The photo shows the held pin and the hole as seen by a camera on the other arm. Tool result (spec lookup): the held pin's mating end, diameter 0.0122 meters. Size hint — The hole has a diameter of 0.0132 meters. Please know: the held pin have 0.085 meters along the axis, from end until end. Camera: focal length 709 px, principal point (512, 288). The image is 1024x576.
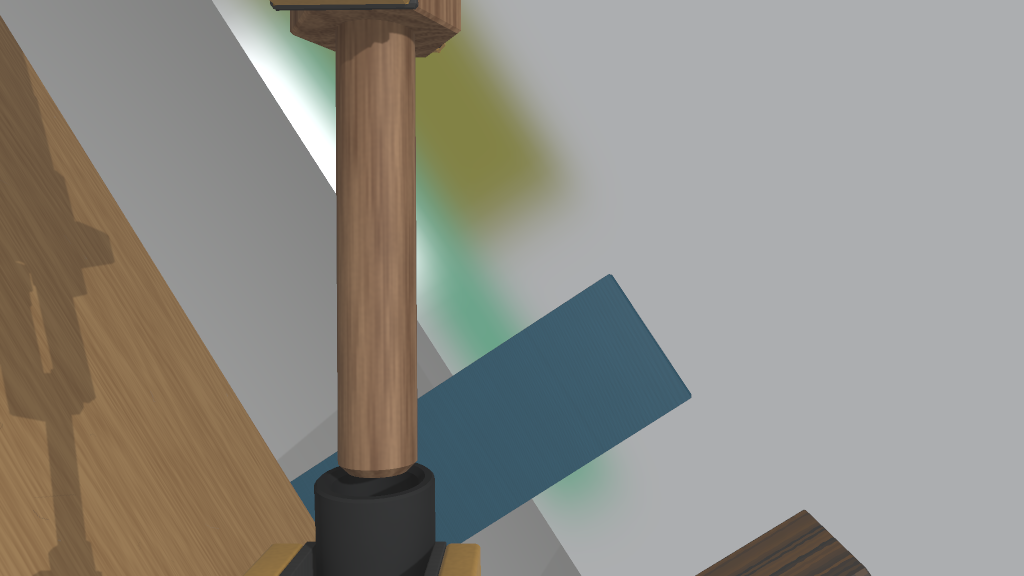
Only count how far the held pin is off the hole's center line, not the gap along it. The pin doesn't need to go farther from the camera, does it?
No, it doesn't.
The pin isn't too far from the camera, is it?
Yes, it is.
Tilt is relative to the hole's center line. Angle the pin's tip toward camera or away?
away
